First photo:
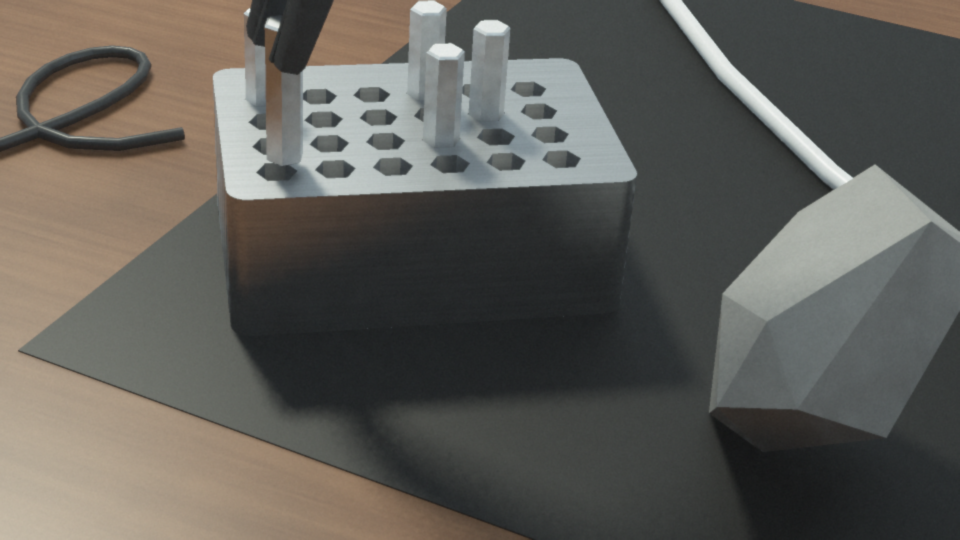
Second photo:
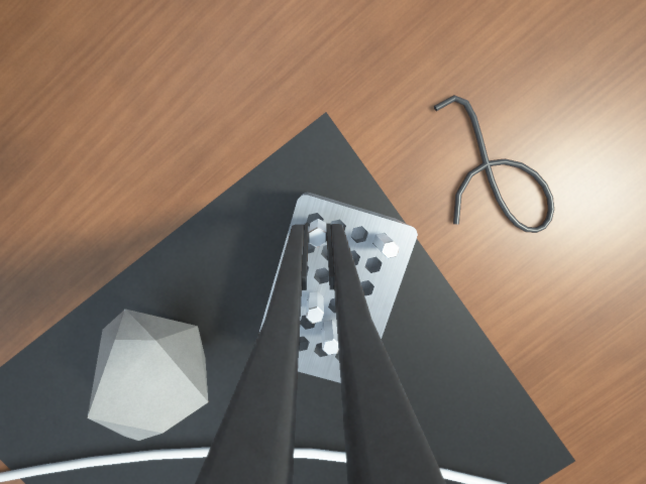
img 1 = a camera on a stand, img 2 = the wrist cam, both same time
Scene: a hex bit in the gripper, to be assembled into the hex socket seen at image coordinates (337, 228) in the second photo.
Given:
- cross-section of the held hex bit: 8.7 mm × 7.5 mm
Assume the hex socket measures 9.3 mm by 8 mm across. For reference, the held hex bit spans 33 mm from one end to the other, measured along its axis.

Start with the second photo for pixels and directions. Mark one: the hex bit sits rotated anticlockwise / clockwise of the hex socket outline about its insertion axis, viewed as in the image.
anticlockwise
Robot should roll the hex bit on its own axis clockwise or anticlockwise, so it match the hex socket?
clockwise
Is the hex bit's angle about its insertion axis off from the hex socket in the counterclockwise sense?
Yes.
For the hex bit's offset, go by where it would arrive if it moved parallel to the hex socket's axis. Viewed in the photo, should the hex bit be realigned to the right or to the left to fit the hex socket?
Right
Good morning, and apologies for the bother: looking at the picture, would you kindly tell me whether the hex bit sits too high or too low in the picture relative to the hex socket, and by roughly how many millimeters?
Too high, by 1 mm
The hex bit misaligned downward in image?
No
